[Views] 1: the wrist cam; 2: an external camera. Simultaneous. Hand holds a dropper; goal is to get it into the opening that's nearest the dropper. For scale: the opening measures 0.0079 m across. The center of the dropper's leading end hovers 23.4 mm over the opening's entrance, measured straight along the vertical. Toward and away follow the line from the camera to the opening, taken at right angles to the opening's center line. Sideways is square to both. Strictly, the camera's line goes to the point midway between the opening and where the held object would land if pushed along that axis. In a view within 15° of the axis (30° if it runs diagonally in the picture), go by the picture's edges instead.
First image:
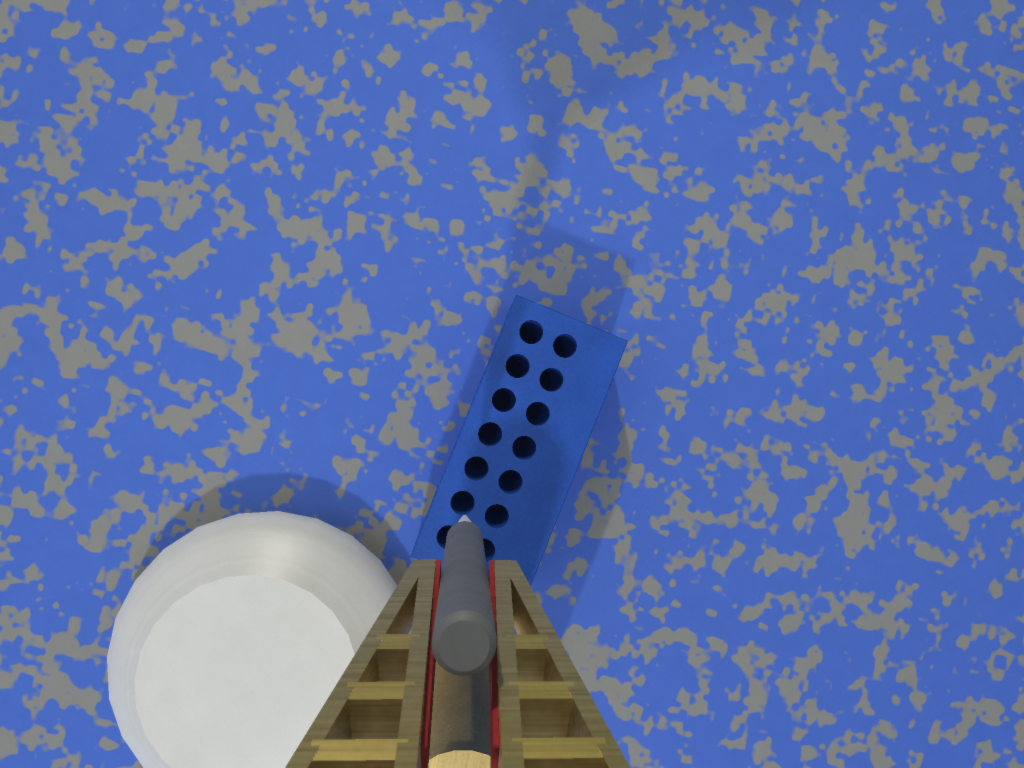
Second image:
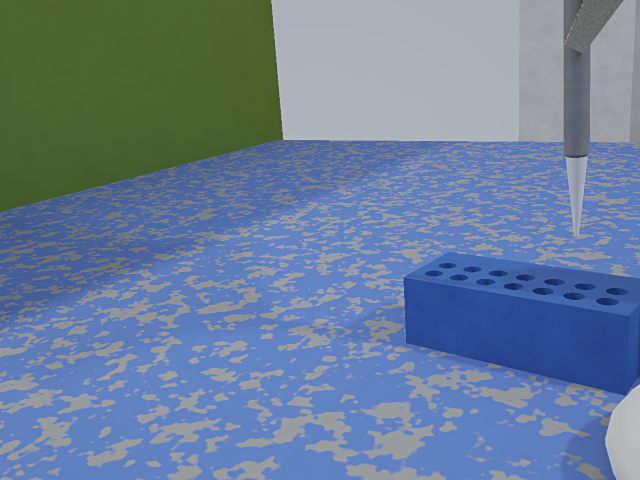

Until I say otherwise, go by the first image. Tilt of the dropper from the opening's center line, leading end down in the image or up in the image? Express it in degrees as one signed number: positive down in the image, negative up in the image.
1

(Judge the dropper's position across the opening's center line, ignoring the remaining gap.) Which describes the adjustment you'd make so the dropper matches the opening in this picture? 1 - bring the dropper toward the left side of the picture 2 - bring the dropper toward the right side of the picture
1

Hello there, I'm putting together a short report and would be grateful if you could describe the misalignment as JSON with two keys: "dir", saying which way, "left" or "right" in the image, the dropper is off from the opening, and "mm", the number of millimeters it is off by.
{"dir": "right", "mm": 1}
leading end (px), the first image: (464, 517)
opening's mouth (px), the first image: (462, 502)
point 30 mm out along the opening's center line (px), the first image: (461, 521)
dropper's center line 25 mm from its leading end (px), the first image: (464, 534)
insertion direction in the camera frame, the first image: [-0.06, 0.00, 1.00]
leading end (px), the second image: (576, 236)
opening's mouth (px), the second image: (574, 296)
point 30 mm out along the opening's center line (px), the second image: (576, 219)
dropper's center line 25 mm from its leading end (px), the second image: (576, 170)
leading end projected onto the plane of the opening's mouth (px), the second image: (574, 295)
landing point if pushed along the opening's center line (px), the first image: (465, 503)
